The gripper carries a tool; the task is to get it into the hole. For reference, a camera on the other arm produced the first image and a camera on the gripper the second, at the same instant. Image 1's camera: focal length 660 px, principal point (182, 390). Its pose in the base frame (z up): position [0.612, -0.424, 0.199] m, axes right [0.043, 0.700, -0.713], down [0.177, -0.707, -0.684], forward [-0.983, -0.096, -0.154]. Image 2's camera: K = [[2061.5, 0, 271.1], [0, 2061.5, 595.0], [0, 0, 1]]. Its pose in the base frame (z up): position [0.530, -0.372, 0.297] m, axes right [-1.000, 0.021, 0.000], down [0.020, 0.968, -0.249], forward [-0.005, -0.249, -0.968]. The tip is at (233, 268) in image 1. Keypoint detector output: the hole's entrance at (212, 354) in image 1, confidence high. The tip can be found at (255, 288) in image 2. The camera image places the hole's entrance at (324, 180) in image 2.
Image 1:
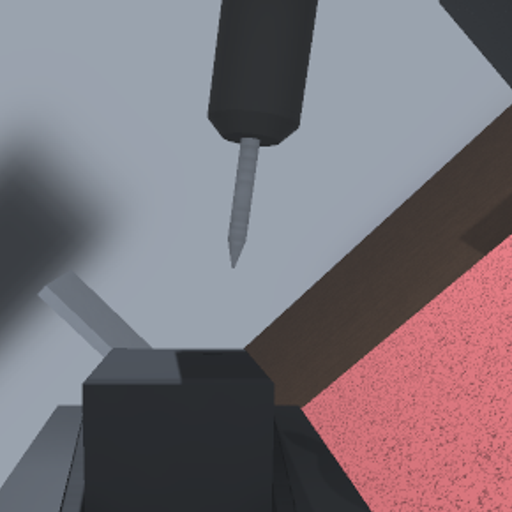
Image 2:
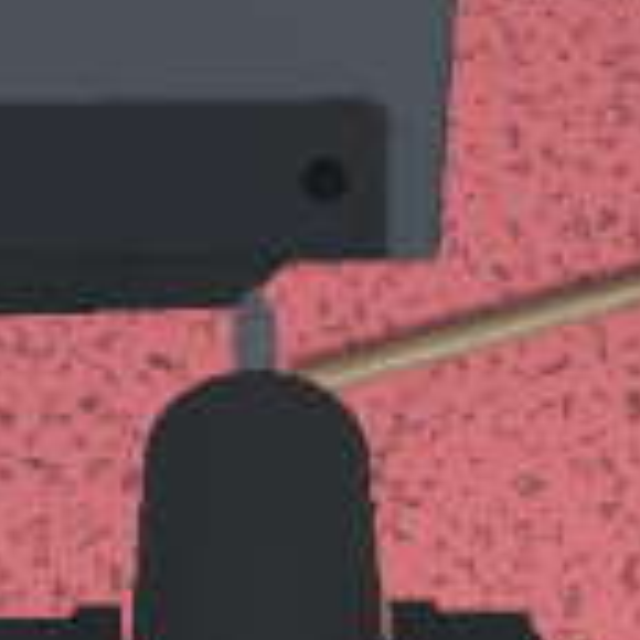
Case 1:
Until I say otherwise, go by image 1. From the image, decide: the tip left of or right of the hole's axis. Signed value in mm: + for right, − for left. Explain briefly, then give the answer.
Tip at (233, 268), hole at (212, 354)
Gap along the axis ≈ 11.2 mm
Pushed straight in, it lands at (231, 358)
Its miss has a component of 19.2 px right
Scale that way ≈ 7.73 px/mm
Offset = 19.2 / 7.73 = 2.5 mm
Final answer: +2.5
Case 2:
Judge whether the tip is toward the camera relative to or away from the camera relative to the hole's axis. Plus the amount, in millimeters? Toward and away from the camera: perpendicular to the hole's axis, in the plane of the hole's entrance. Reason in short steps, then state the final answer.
Image 1: tip at (233, 268), hole at (212, 354)
Image 2: tip at (255, 288), hole at (324, 180)
Let g be the gap along the axis, d the offset away from image 1's camera, and s the offset to the right in image 1
s ≈ 2.5 mm
In image 1 it looks 10.6 mm out along the axis: 0.99 g + 0.12 d = 10.6
In image 2 it looks -4.4 mm across the axis (right is positive): 0.98 d - 0.2 s = -4.4
Solving: g = 11.2 mm, d = -4.0 mm
Final answer: Toward, 4.0 mm
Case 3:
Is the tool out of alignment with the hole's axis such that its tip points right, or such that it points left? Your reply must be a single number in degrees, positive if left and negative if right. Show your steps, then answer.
Tip at (233, 268)
20 mm back along its center line: (256, 97)
If it were straight, that would be at (235, 95)
The difference has a component of 21.0 px right
At about 8.5 px/mm, that's 21.0 / 8.5 = 2.5 mm
Its tail end leans asin(2.5 / 20) = 7° that way, so its tip points left
Final answer: +7
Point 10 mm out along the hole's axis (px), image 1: (213, 277)
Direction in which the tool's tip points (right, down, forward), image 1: [-0.12, 0.98, 0.18]
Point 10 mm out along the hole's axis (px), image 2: (331, 243)
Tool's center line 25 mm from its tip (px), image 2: (257, 565)
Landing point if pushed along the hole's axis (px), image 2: (254, 214)
